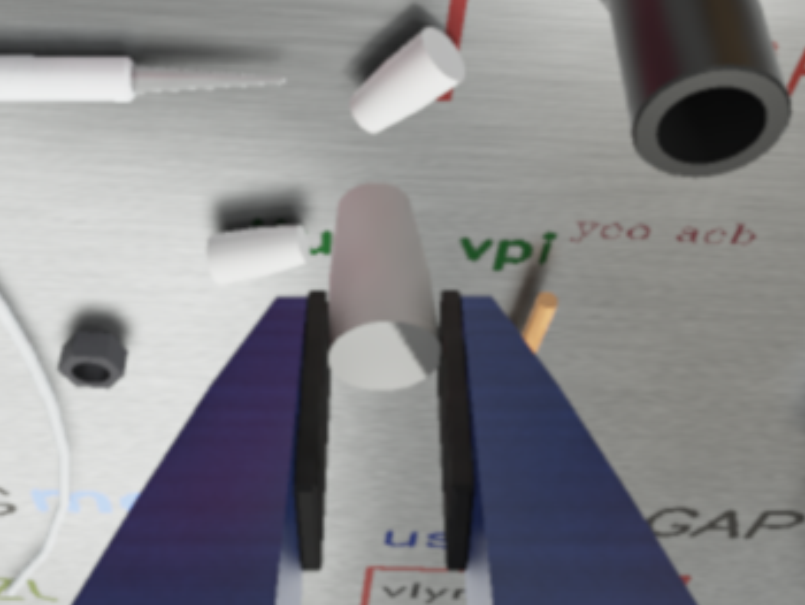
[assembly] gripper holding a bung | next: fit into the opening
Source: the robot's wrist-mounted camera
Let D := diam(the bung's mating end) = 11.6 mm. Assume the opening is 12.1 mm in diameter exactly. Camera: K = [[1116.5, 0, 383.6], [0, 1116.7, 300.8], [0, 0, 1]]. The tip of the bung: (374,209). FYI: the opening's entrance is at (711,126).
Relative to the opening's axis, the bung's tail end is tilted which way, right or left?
Right
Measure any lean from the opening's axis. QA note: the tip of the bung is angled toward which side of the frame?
Left
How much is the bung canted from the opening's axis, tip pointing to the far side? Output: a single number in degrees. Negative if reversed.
3
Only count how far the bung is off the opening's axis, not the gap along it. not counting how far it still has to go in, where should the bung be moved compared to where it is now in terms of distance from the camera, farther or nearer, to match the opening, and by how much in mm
nearer, 6.2 mm
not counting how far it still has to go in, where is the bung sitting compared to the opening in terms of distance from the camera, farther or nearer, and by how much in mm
farther, 6.2 mm
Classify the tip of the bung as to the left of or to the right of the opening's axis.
Left
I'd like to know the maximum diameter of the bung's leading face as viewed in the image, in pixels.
74 px
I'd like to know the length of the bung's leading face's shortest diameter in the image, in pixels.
52 px
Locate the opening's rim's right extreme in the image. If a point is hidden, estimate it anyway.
(767,119)
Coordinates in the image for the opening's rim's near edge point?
(714,87)
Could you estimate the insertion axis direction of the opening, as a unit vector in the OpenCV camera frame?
[0.00, -0.80, 0.59]
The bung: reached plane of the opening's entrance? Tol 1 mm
Yes
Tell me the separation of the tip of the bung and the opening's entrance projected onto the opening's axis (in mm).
0.5 mm
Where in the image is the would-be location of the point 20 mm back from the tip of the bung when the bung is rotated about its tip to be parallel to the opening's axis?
(373,346)
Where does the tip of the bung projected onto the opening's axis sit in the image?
(712,130)
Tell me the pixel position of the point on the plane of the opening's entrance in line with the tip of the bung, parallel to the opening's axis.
(374,205)
